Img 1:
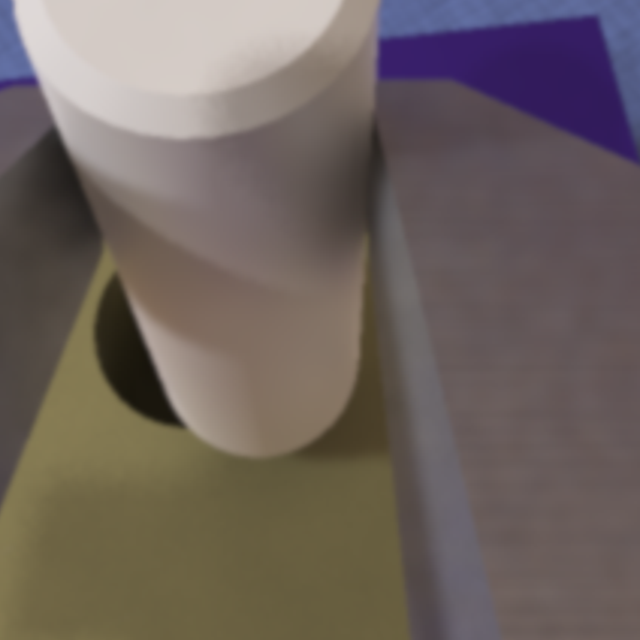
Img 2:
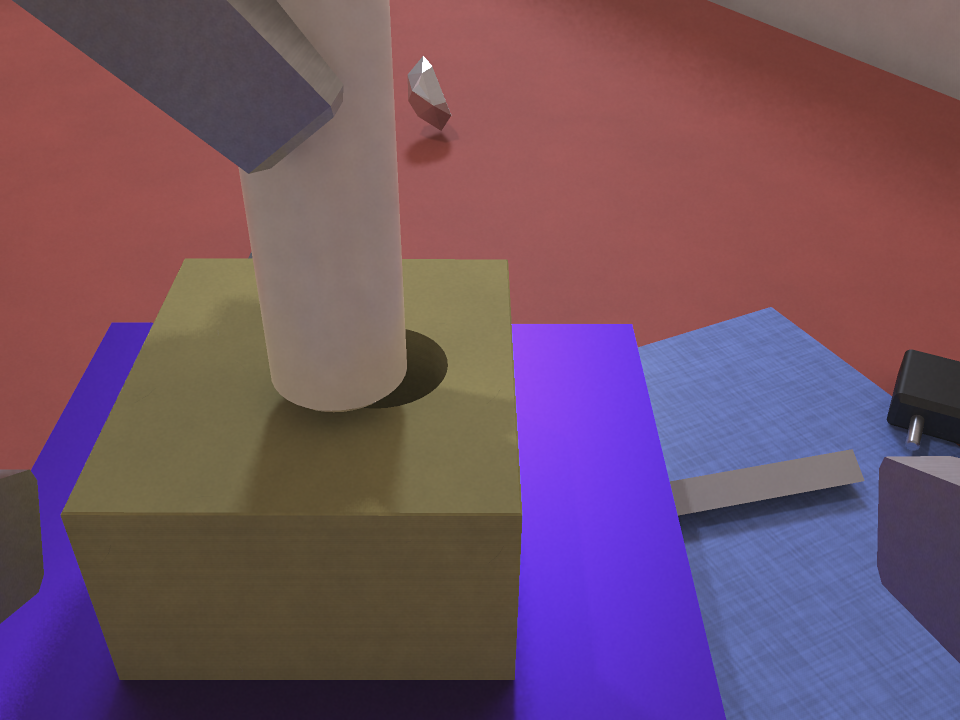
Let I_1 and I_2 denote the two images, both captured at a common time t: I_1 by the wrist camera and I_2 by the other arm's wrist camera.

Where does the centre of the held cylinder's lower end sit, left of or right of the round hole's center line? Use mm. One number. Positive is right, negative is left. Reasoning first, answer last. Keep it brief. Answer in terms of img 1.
Lower end at (260, 357), round hole at (192, 324)
Gap along the axis ≈ 3.9 mm
Pushed straight in, it lands at (261, 366)
Its miss has a component of 57.9 px right
Scale that way ≈ 7.71 px/mm
Offset = 57.9 / 7.71 = 7.5 mm
So: +7.5
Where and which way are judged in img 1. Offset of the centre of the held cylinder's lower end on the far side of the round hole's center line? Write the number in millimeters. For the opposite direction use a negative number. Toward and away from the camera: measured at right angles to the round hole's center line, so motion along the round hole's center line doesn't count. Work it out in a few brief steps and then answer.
Img 1: lower end at (260, 357), round hole at (192, 324)
Img 2: lower end at (340, 376), round hole at (380, 365)
Let g be the gap along the axis, d the offset away from img 1's camera, and s the offset to the right in img 1
s ≈ 7.5 mm
In img 1 it looks -6.5 mm out along the axis: 0.31 g + 0.95 d - 0.07 s = -6.5
In img 2 it looks -1.5 mm out along the axis: 0.8 g + 0.02 d - 0.6 s = -1.5
Solving: g = 3.9 mm, d = -7.6 mm
So: -7.6
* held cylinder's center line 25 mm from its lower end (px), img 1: (250, 293)
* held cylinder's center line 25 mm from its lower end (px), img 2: (328, 258)
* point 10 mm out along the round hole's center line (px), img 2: (377, 322)
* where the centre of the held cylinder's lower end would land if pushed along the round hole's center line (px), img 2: (341, 392)
